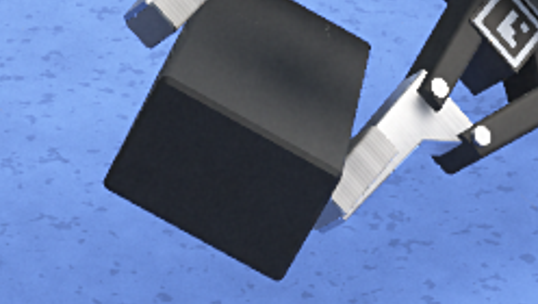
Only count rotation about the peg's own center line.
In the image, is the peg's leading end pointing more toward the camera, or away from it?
toward

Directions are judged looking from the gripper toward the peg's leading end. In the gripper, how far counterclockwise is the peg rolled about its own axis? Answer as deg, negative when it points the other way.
-19

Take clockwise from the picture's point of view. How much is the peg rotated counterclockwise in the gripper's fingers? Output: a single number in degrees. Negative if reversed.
19

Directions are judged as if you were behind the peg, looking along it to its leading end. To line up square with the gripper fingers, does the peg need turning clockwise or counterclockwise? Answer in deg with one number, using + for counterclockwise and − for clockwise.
19

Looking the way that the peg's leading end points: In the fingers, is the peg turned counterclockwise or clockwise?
clockwise
